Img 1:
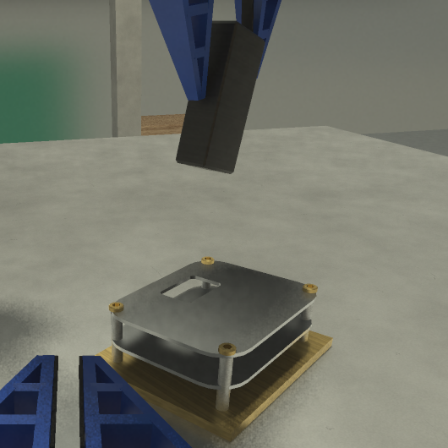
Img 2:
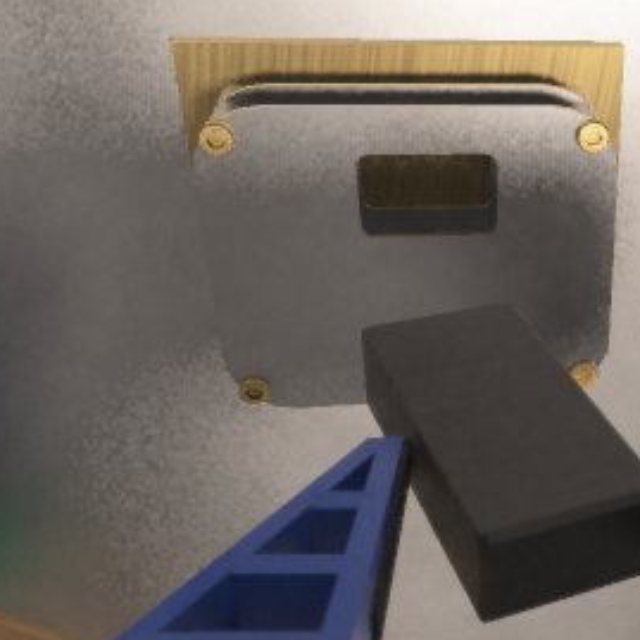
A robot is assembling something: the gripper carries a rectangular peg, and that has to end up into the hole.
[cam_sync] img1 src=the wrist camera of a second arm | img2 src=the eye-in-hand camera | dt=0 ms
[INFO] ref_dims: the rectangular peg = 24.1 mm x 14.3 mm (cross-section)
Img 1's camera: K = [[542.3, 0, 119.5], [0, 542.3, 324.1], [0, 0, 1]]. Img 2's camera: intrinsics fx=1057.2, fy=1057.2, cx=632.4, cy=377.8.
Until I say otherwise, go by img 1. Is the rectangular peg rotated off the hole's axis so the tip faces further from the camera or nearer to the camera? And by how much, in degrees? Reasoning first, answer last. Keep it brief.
If it were straight, the rectangular peg would be seen about 78° from end-on
It's seen about 91° from end-on
Its rear end leans 91 - 78 = 13° further from the camera, so its tip points nearer to the camera
Answer: 13° nearer

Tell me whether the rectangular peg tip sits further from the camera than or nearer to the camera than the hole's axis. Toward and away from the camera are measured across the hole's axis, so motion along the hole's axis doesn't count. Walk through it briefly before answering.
Img 1: tip at (204, 168), hole at (191, 288)
Img 2: tip at (438, 350), hole at (428, 195)
Let g be the gap along the axis, d the offset away from img 1's camera, and s the offset to the right in img 1
s ≈ 3.2 mm
In img 1 it looks 48.7 mm out along the axis: 0.91 g + 0.41 d = 48.7
In img 2 it looks -0.2 mm across the axis (right is positive): 0.85 d + 0.53 s = -0.2
Solving: g = 54.5 mm, d = -2.2 mm
Answer: Nearer

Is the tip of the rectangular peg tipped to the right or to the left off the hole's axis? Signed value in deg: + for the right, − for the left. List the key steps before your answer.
Tip at (204, 168)
50 mm back along its center line: (235, 34)
If it were straight, that would be at (212, 28)
The difference has a component of 24.1 px to the right
At about 2.73 px/mm, that's 24.1 / 2.73 = 8.8 mm
Its rear end leans asin(8.8 / 50) = 10° that way, so its tip points to the left
Answer: -10

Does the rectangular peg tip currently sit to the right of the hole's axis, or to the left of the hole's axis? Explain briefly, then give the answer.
Tip at (204, 168), hole at (191, 288)
Gap along the axis ≈ 54.4 mm
Pushed straight in, it lands at (197, 290)
Its miss has a component of 7.0 px to the right
Scale that way ≈ 2.21 px/mm
Offset = 7.0 / 2.21 = 3.2 mm
Answer: Right

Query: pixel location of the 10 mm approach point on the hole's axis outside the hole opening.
(192, 268)

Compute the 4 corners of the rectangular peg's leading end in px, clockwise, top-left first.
(177, 163), (202, 167), (230, 174), (206, 169)

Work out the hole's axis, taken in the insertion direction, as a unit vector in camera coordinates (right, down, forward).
[0.02, 0.88, 0.47]

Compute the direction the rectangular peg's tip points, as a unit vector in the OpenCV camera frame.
[-0.19, 0.94, 0.28]

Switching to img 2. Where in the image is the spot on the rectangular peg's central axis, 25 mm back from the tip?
(497, 438)

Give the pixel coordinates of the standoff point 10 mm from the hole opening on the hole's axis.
(430, 215)

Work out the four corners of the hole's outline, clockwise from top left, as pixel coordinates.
(354, 155), (496, 153), (497, 234), (361, 237)

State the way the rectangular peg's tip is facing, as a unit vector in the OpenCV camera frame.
[-0.46, -0.51, 0.73]

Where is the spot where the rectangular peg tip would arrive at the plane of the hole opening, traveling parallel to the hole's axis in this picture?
(429, 214)
